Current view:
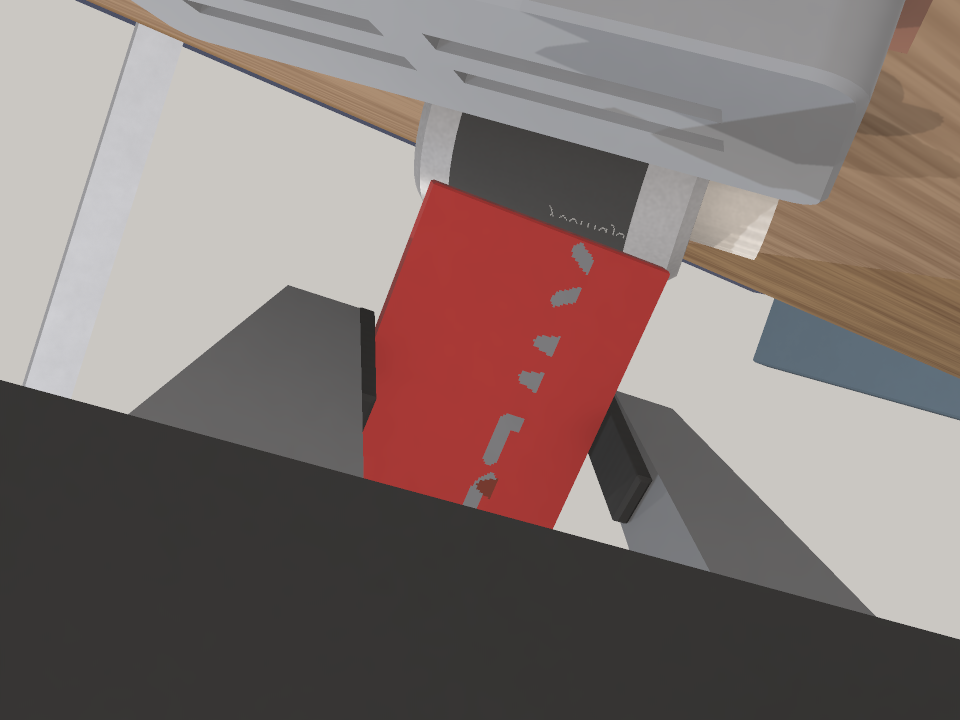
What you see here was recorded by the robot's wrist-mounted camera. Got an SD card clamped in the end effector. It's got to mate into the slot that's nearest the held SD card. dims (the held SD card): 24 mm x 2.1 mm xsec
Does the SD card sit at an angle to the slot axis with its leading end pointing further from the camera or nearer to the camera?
nearer
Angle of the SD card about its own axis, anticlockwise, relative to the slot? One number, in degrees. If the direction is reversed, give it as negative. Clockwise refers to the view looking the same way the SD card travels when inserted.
-31.1
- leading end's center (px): (554, 226)
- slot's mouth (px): (586, 110)
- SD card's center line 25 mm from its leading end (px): (455, 463)
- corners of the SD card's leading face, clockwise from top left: (431, 178), (663, 267), (671, 272), (434, 181)
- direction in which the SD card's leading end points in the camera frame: [0.37, -0.89, -0.25]
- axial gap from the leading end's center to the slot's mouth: 10.9 mm
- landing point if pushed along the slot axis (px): (593, 112)
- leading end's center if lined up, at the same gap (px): (547, 224)
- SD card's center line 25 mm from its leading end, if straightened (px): (467, 483)
